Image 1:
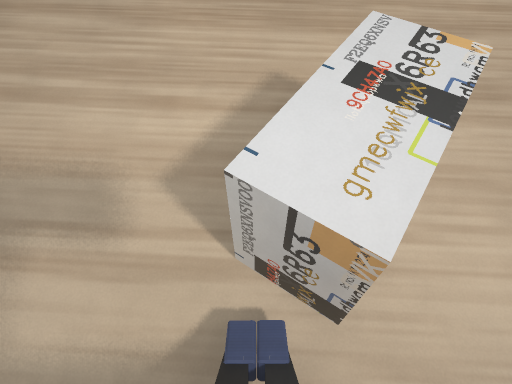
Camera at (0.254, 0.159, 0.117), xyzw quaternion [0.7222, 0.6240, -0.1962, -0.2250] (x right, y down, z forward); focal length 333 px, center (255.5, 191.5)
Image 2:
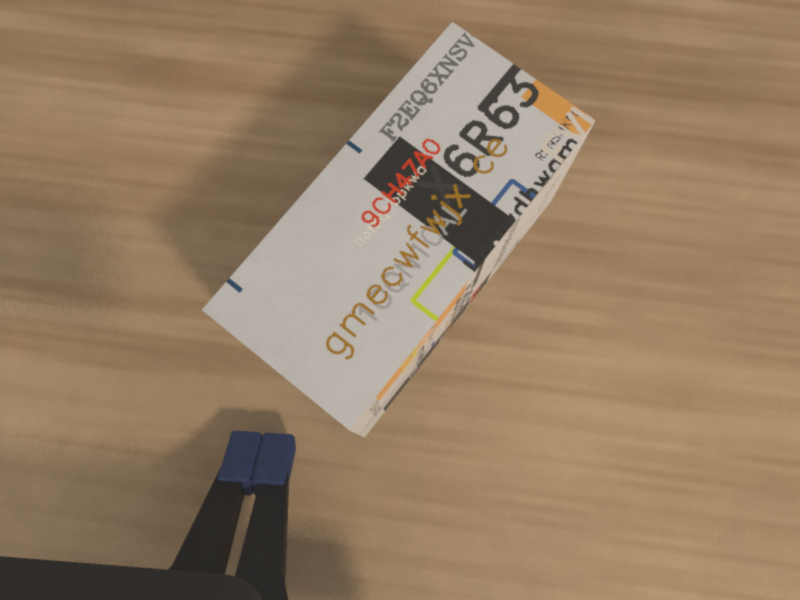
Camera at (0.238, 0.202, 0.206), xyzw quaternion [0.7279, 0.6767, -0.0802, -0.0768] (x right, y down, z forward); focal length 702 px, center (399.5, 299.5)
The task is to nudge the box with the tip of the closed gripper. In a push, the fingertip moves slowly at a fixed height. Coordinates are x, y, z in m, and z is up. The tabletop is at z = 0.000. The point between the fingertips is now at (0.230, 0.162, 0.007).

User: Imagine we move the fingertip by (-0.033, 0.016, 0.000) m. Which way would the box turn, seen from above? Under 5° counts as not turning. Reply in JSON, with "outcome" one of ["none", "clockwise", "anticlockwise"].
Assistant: {"outcome": "clockwise"}

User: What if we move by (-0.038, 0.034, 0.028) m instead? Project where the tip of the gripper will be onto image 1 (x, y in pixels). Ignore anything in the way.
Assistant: (345, 165)
